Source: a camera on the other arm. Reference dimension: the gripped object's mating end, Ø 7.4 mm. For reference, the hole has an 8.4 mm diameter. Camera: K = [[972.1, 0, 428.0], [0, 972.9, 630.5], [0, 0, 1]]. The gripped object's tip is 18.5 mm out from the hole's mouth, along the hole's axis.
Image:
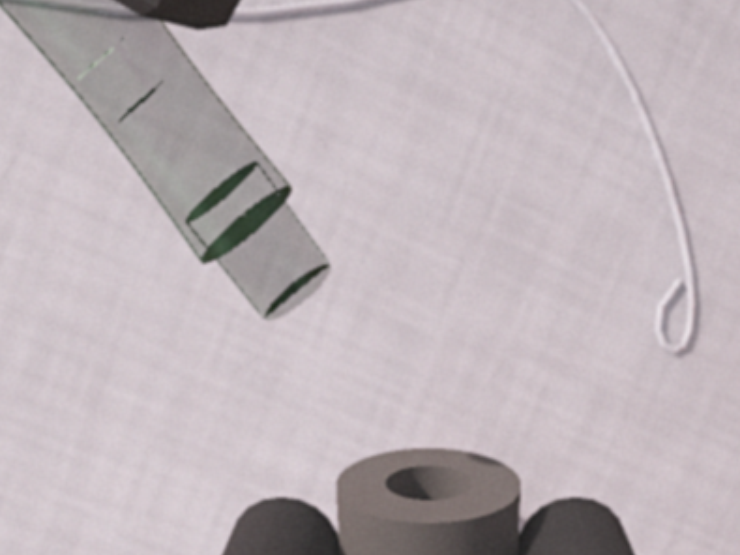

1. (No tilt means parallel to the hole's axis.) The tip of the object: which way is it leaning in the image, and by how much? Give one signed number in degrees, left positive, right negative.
-34°
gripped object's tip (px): [297, 292]
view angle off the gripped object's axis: 75 degrees
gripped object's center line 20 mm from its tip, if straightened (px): [277, 10]
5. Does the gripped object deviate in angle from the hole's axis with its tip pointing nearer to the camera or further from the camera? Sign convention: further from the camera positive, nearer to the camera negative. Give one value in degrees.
+7
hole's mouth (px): [428, 482]
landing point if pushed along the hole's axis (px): [311, 494]
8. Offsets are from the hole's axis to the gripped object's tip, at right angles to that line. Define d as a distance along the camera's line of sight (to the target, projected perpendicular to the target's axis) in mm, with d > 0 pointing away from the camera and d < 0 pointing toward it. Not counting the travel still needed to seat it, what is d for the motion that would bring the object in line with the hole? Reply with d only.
2.2
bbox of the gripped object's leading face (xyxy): [263, 263, 332, 321]
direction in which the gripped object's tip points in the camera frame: [0.55, 0.62, 0.56]
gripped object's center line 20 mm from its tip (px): [126, 67]
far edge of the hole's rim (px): [425, 465]
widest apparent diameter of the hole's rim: 86 px
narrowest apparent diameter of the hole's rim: 35 px
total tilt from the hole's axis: 34 degrees
